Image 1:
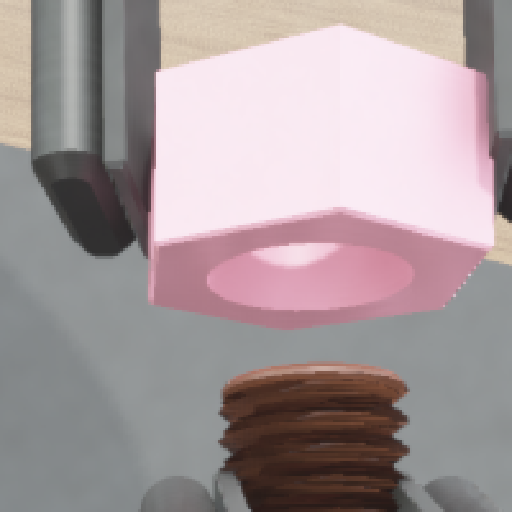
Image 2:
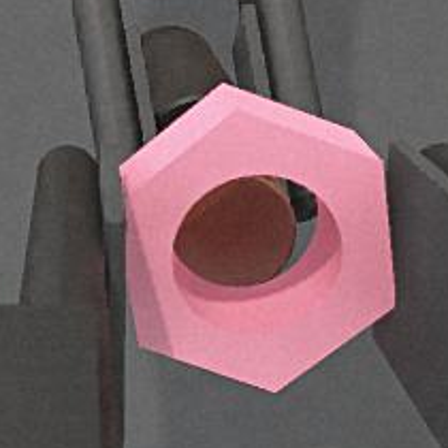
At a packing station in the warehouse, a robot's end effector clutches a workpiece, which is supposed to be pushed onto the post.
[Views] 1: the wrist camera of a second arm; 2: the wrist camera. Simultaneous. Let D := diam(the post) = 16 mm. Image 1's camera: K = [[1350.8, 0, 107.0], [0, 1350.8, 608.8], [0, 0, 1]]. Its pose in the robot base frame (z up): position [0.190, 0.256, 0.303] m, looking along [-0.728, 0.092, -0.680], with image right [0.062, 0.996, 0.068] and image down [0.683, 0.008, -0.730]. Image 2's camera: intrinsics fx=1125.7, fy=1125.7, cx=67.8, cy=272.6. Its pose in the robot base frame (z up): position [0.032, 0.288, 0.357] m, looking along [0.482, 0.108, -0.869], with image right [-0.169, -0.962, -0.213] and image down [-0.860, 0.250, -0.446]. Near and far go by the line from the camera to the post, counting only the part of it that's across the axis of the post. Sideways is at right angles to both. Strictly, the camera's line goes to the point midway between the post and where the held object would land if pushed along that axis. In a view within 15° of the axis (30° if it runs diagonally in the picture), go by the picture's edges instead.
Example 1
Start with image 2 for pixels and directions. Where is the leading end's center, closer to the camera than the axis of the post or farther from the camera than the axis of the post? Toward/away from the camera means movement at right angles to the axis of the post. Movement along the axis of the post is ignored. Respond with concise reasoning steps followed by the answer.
Image 2: leading end at [241, 216], post at [231, 235]
Image 1: leading end at [309, 279], post at [312, 385]
Let g be the gap along the axis, d the offset away from image 2's camera, and s the offset to the right in image 2
s ≈ 1.8 mm
In image 2 it looks -1.5 mm out along the axis: 0.33 g + 0.94 d - 0.02 s = -1.5
In image 1 it looks 8.5 mm out along the axis: 0.97 g - 0.23 d + 0.09 s = 8.5
Solving: g = 7.6 mm, d = -4.2 mm
Answer: Closer
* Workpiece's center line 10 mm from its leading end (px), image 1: [309, 159]
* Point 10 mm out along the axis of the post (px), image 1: [310, 269]
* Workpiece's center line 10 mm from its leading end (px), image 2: [252, 245]
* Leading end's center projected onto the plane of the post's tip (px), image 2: [232, 196]
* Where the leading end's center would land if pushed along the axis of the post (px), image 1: [310, 371]
